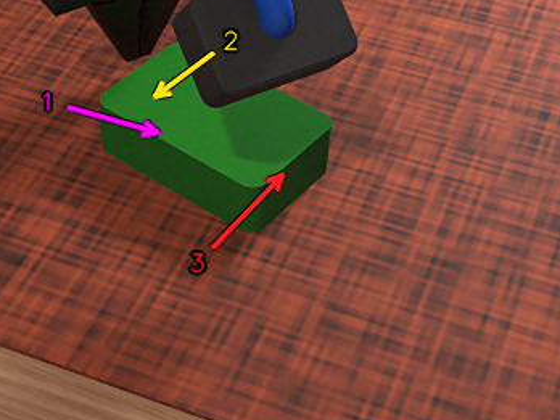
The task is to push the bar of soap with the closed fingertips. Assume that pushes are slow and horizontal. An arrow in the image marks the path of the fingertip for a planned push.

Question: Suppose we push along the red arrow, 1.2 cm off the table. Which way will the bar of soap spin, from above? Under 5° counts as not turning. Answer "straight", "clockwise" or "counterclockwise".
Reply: counterclockwise
